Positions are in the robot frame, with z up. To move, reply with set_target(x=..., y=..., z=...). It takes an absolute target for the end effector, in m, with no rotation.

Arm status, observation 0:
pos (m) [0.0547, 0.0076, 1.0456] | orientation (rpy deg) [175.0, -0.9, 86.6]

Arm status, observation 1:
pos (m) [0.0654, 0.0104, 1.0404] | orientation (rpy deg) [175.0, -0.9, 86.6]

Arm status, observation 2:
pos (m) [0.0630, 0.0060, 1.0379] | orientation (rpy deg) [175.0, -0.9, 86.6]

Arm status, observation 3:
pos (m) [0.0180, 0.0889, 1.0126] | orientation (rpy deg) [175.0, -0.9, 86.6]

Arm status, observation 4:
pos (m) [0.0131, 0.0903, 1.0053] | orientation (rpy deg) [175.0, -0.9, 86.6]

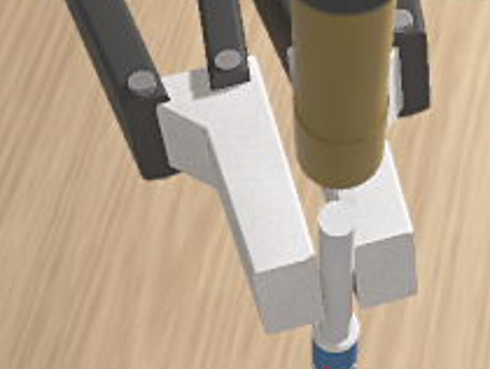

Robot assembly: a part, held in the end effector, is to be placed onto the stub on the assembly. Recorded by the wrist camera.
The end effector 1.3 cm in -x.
set_target(x=0.0001, y=0.0903, z=1.0053)
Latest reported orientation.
[175.0, -0.9, 86.6]
